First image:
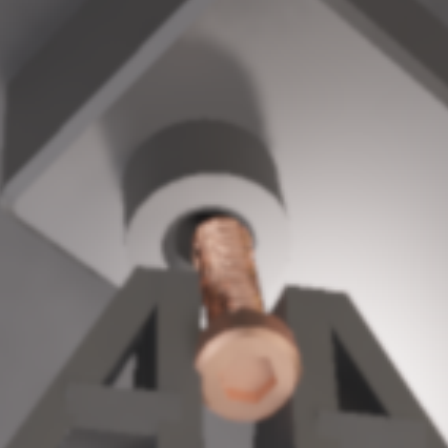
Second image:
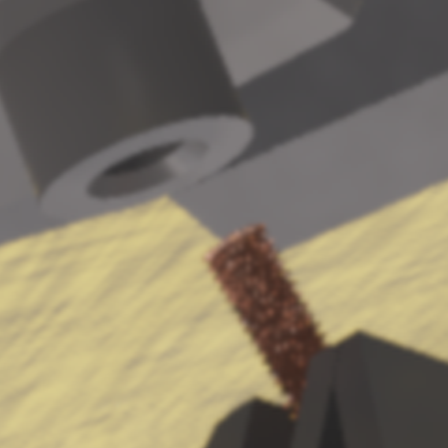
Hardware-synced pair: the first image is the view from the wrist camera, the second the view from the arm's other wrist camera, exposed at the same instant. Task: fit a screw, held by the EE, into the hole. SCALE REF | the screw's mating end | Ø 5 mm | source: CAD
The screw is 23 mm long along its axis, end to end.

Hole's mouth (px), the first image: [208, 245]
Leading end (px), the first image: [221, 243]
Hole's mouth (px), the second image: [147, 169]
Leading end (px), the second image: [232, 241]
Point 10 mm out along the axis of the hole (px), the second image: [201, 307]
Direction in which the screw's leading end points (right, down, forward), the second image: [-0.49, -0.86, 0.14]
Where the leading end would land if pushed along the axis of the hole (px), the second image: [200, 160]
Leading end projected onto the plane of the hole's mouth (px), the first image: [215, 205]
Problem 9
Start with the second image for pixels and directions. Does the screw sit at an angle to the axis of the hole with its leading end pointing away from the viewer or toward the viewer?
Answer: Toward
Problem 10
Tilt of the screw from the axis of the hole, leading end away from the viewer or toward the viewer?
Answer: Toward
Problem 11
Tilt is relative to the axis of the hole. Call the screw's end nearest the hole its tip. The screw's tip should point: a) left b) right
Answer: b
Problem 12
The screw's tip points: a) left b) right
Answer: a
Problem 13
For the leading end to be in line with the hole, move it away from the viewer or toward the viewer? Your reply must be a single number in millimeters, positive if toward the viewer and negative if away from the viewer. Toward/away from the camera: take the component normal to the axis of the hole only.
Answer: 2.5
